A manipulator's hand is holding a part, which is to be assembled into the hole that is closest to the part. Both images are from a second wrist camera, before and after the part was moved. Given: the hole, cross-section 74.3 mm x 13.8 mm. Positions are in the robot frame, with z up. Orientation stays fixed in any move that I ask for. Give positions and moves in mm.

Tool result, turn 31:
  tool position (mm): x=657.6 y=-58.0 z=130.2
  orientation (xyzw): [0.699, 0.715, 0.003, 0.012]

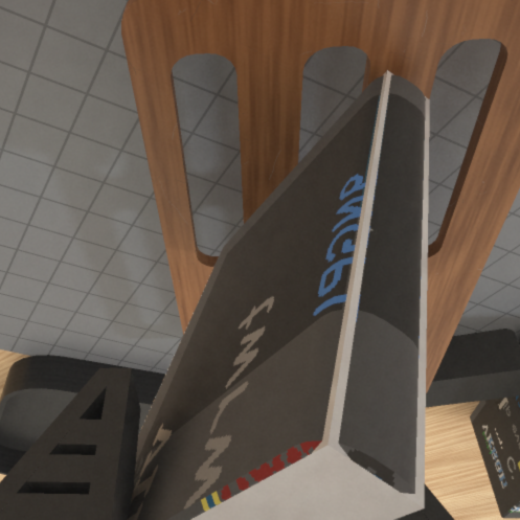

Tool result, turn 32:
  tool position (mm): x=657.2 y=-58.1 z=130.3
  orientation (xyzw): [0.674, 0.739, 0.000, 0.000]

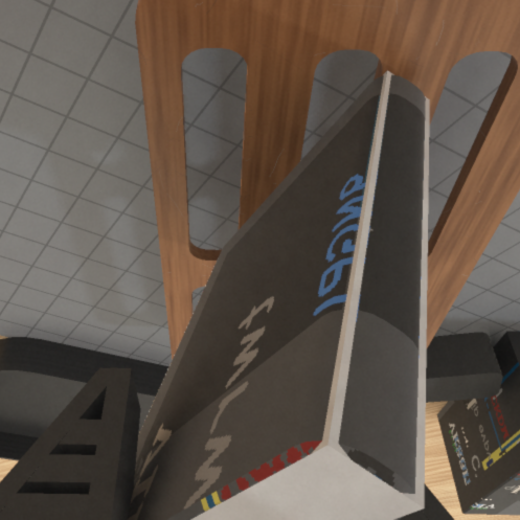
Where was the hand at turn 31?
x=657.6 y=-58.0 z=130.2
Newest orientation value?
[0.674, 0.739, 0.000, 0.000]
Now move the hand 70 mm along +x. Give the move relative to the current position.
x=70.0 y=0.0 z=0.0
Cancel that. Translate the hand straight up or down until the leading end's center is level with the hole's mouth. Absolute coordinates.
x=657.2 y=-58.1 z=126.8
